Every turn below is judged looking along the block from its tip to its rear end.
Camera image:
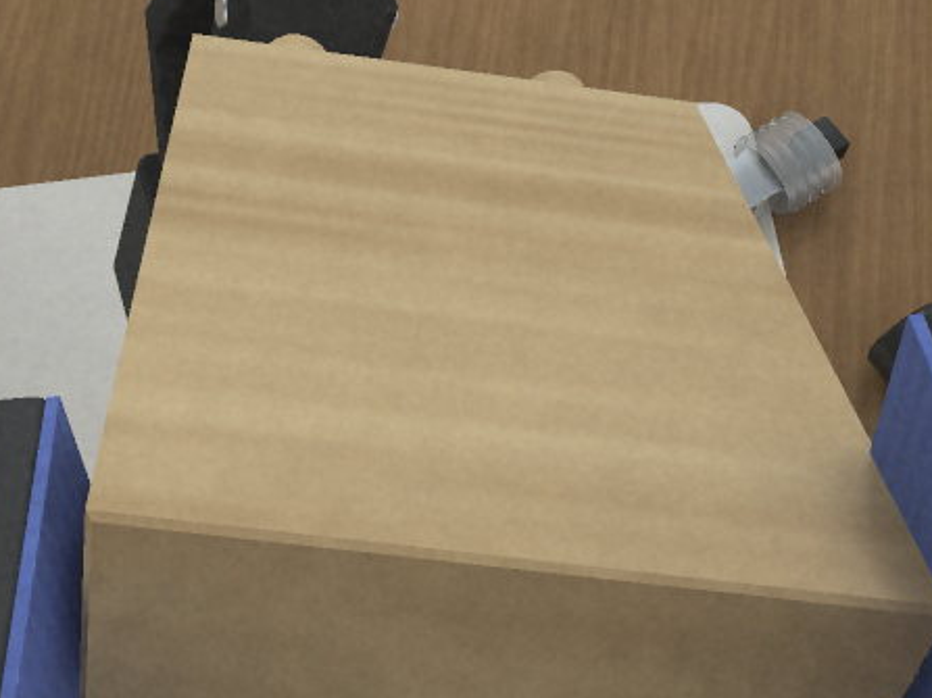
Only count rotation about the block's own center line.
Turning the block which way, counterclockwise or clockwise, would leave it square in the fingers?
clockwise
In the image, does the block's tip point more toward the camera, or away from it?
away
